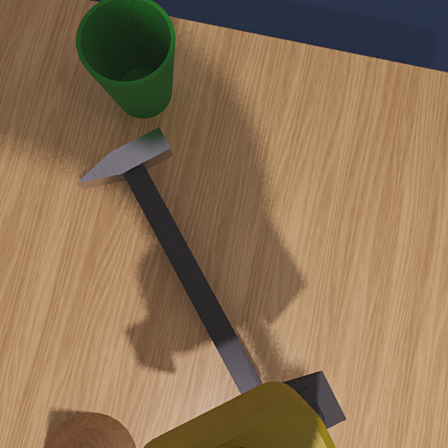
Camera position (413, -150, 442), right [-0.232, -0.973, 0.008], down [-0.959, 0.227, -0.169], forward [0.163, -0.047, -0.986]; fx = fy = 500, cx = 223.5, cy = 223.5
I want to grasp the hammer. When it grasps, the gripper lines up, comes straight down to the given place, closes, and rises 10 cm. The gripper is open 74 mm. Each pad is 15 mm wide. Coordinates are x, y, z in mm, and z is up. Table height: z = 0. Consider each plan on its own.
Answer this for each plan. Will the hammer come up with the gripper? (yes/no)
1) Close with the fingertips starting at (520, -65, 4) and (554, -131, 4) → no
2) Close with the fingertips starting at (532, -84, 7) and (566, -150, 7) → yes
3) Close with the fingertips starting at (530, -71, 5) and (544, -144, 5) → yes
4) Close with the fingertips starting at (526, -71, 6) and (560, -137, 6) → no
